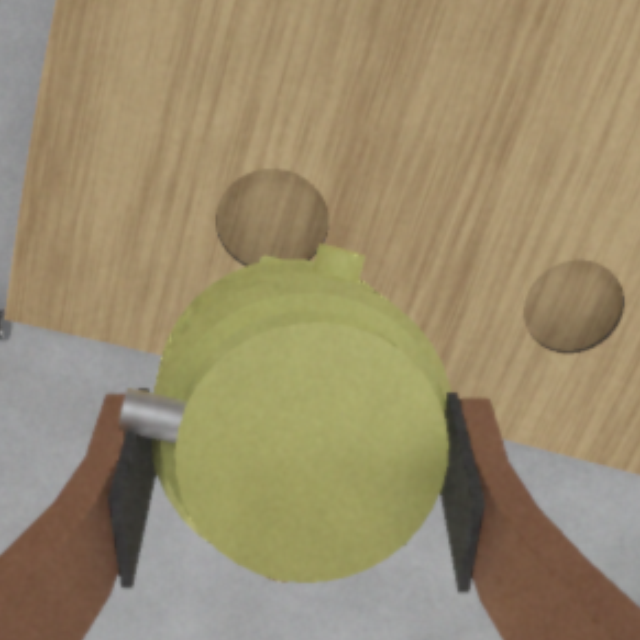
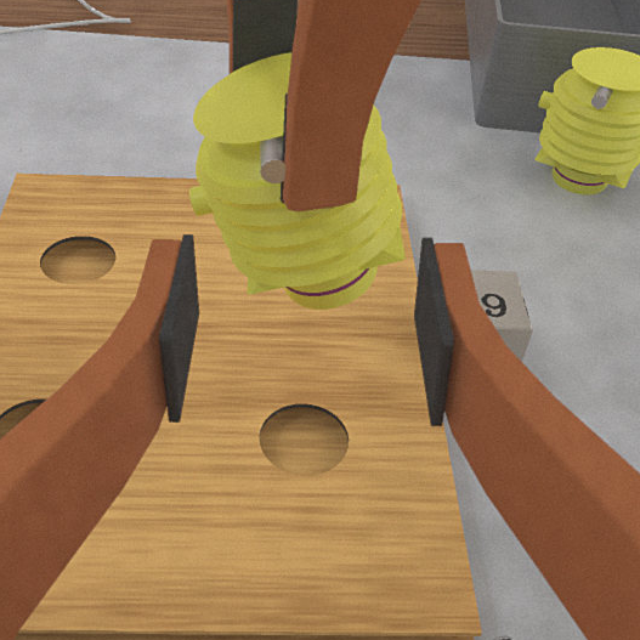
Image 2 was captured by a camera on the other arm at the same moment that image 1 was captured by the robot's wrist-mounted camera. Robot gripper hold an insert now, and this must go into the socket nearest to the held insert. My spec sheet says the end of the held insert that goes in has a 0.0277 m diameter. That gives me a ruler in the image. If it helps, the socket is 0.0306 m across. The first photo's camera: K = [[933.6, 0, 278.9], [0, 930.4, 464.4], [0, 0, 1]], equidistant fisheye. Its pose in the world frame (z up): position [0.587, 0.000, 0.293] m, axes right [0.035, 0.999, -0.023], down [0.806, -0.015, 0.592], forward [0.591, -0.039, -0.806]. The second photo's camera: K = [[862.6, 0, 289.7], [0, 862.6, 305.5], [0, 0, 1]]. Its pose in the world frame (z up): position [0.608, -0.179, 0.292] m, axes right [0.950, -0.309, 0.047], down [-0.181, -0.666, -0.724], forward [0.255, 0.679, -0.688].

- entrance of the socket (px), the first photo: [272, 221]
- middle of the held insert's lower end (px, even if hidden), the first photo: [280, 366]
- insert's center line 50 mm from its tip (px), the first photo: [305, 436]
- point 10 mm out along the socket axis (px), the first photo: [271, 235]
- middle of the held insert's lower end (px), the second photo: [331, 277]
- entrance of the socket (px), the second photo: [304, 438]
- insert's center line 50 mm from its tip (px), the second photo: [283, 133]
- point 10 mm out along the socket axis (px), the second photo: [305, 419]
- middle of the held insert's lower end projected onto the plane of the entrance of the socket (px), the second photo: [315, 426]
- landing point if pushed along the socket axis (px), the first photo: [286, 239]
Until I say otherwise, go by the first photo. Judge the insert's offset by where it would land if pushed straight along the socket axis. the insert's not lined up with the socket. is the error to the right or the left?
to the right
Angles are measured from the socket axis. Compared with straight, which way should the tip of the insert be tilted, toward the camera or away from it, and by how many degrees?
Toward the camera, 18°
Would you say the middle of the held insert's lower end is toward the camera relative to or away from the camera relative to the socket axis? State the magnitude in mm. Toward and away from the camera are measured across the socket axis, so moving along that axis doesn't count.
away, 5.0 mm
